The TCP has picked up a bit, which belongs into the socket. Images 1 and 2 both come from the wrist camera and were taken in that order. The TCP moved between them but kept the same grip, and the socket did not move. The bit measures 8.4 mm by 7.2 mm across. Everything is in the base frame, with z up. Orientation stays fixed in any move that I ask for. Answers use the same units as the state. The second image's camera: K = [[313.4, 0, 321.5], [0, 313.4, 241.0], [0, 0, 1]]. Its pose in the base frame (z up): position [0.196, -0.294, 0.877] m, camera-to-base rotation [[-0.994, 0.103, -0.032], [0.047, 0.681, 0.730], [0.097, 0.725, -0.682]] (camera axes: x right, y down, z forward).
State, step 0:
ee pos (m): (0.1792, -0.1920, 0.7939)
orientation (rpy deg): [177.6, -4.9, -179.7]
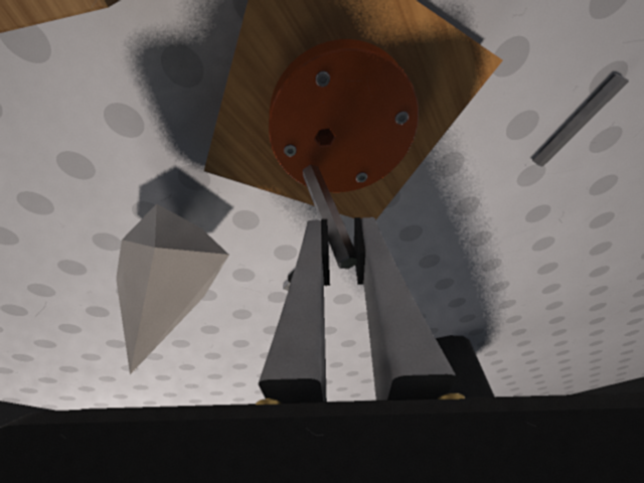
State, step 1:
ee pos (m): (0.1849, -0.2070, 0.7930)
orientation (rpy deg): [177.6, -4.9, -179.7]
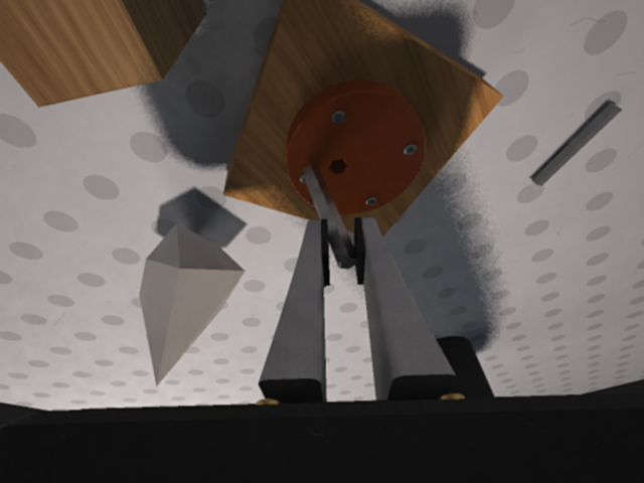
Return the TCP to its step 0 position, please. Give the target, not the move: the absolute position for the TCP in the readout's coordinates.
(0.1792, -0.1920, 0.7939)
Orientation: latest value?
[177.6, -4.9, -179.7]
